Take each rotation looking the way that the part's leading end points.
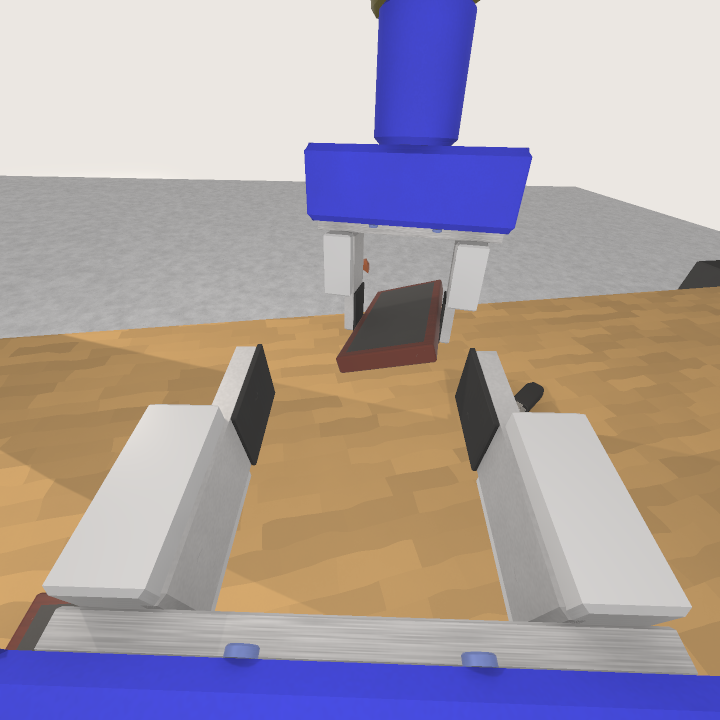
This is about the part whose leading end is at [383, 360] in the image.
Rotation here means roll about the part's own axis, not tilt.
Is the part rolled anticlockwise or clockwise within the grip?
Clockwise

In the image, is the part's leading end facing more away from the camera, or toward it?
Toward
